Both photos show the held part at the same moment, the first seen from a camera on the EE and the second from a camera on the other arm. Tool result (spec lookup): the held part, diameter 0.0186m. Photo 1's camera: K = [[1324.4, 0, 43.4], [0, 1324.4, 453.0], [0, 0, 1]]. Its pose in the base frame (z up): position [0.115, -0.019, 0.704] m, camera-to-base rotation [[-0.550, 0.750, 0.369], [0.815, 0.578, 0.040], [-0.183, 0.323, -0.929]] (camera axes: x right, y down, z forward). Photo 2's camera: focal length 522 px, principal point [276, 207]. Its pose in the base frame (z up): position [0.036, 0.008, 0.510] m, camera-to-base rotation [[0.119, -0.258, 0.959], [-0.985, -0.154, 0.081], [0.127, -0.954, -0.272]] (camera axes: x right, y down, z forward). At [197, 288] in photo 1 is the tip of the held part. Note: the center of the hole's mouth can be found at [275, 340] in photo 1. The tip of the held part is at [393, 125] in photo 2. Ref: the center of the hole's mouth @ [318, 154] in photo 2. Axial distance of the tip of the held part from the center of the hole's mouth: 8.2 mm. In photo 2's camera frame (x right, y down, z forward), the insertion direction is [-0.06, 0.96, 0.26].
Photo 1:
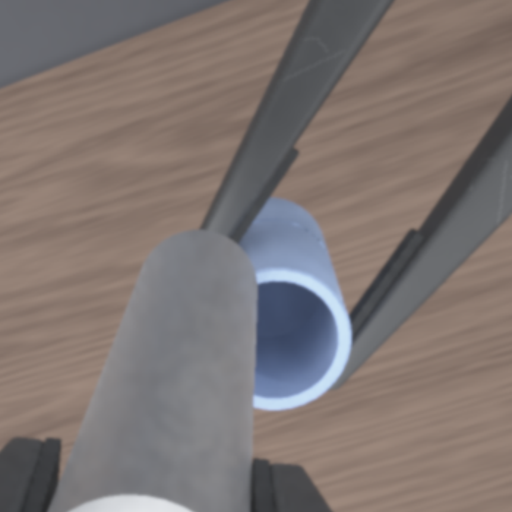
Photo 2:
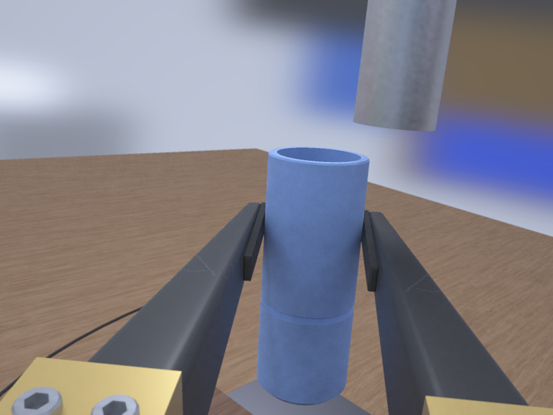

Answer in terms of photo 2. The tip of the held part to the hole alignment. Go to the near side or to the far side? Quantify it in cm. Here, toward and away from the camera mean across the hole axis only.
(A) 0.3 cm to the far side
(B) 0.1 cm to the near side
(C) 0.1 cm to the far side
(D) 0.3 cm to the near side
C
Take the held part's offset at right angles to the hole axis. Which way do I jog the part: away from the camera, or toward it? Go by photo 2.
away
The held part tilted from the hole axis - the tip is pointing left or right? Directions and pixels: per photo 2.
Left
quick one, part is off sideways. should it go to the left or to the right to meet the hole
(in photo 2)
to the left
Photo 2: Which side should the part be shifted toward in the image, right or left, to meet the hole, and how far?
Left, 17 mm
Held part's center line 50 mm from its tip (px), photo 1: [177, 388]
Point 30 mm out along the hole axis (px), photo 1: [282, 401]
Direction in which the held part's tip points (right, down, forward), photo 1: [0.16, -0.36, 0.92]
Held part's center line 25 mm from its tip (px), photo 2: [410, 10]
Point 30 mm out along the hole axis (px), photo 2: [329, 22]
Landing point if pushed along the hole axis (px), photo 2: [389, 160]
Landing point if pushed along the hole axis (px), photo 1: [198, 275]
